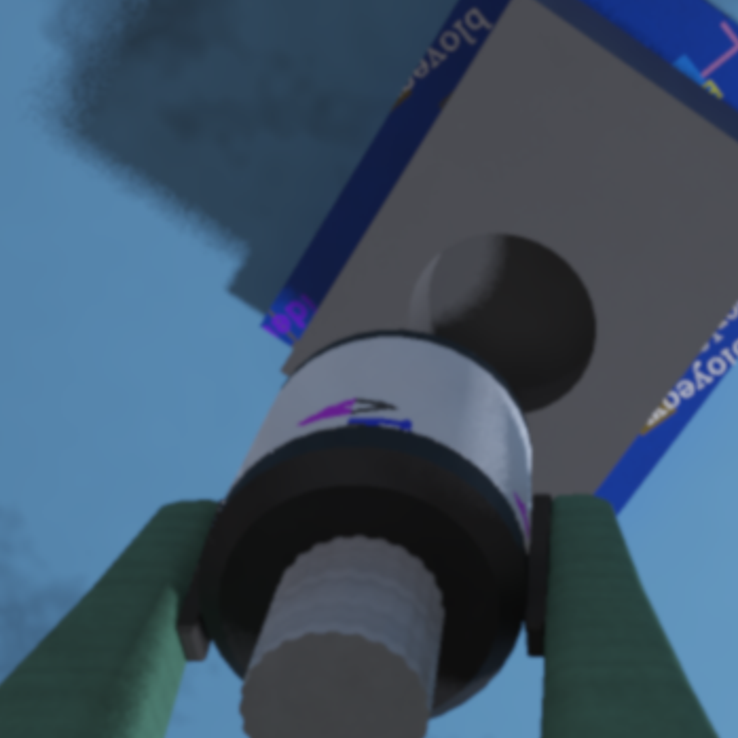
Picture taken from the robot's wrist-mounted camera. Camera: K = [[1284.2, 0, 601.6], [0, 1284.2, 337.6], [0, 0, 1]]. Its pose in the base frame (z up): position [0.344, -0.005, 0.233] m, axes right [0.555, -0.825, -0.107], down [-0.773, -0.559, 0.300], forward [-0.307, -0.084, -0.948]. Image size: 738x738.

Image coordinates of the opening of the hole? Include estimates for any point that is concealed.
(501, 326)

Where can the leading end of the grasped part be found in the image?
(401, 443)

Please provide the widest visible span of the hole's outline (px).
190

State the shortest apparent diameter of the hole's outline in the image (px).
177

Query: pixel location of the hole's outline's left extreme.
(409, 323)

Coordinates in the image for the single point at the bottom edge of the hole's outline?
(504, 415)

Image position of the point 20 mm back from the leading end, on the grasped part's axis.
(374, 551)

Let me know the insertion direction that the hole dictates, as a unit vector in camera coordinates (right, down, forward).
[0.11, -0.30, 0.95]

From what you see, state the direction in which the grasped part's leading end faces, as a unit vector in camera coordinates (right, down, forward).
[-0.04, -0.35, 0.94]

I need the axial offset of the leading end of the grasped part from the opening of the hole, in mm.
83.5

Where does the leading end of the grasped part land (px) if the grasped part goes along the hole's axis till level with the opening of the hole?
(538, 240)

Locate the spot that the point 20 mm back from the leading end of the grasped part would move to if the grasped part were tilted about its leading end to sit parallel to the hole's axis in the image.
(336, 539)

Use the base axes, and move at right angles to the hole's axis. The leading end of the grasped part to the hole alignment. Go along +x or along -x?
-x

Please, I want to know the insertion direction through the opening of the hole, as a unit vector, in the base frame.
[0.00, 0.00, -1.00]

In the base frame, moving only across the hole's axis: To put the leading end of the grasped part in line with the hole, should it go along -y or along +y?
-y

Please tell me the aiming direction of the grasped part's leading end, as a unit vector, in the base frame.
[-0.04, 0.15, -0.99]

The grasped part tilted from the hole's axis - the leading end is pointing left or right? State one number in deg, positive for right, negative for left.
-8

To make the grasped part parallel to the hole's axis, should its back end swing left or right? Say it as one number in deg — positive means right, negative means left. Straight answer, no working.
-8

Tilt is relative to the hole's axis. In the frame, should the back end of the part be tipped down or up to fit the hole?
up

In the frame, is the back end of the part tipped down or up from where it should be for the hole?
down

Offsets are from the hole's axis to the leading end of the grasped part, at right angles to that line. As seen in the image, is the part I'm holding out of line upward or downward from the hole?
upward

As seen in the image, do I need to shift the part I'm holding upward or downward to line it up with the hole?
downward

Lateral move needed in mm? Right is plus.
-6.1 mm

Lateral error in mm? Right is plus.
6.1 mm
